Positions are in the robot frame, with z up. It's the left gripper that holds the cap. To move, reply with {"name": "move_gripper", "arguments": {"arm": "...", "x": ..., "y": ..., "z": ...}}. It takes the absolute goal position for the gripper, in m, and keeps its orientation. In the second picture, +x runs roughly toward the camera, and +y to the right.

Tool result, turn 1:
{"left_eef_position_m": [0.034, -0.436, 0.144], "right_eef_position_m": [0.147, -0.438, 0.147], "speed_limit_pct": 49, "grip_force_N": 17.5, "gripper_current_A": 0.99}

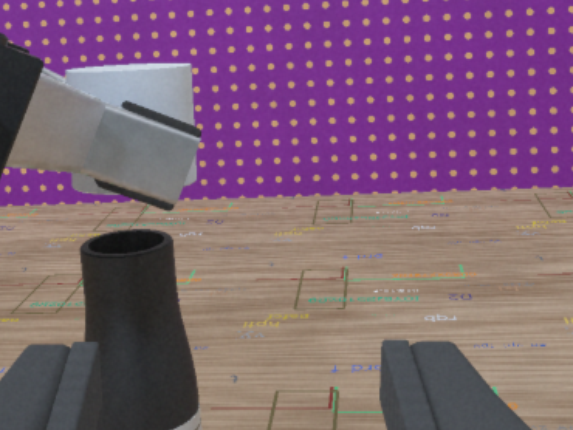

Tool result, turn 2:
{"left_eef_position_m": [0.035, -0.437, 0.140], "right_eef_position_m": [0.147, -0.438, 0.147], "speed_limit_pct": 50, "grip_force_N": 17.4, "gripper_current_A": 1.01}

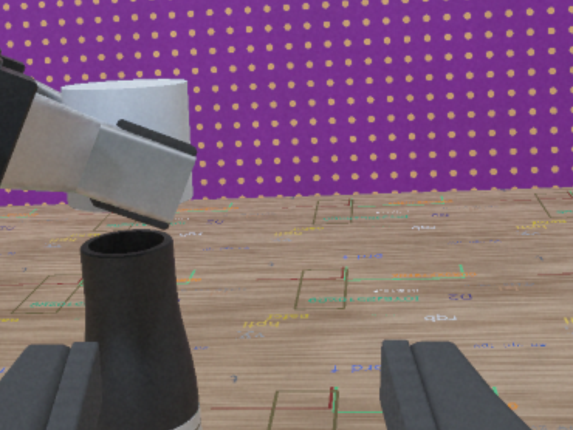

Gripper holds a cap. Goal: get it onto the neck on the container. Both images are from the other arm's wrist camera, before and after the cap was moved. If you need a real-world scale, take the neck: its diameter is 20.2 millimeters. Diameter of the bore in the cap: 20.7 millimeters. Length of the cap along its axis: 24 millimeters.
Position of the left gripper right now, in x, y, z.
[0.035, -0.437, 0.140]
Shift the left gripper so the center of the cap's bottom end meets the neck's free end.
{"name": "move_gripper", "arguments": {"arm": "left", "x": 0.027, "y": -0.439, "z": 0.129}}
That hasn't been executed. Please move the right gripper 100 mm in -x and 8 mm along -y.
{"name": "move_gripper", "arguments": {"arm": "right", "x": 0.047, "y": -0.446, "z": 0.147}}
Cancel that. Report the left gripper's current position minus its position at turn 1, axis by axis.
[0.001, -0.001, -0.004]
